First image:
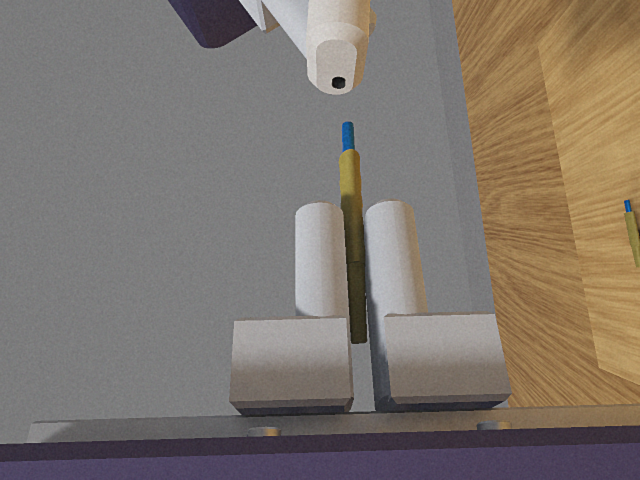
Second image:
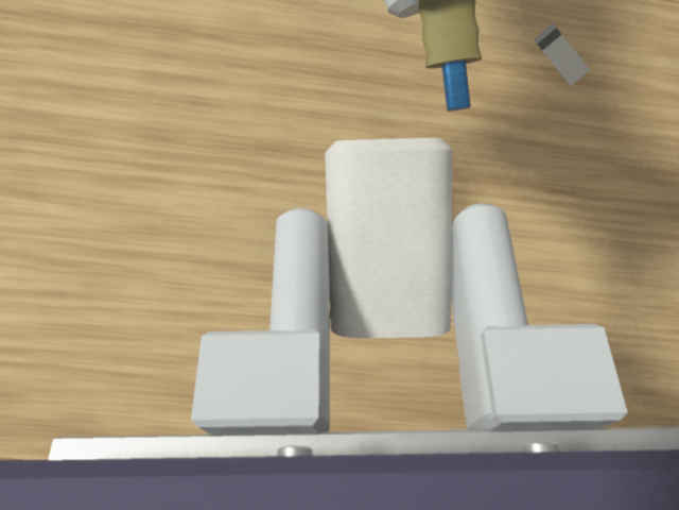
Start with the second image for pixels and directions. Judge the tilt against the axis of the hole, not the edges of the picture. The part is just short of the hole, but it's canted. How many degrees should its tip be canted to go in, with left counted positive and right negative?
+7°

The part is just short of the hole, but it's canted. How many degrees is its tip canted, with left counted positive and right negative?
-7°

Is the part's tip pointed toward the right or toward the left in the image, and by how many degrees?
Toward the right, 7°

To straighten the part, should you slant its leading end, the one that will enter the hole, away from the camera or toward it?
away

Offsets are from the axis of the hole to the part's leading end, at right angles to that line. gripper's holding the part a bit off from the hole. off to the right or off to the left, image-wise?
to the right

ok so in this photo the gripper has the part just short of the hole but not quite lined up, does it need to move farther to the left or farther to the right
farther to the left

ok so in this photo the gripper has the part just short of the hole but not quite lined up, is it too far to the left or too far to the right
too far to the right

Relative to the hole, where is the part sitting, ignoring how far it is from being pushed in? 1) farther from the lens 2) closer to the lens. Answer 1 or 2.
1

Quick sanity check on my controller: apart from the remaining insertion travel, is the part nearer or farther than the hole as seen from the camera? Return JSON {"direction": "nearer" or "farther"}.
{"direction": "farther"}
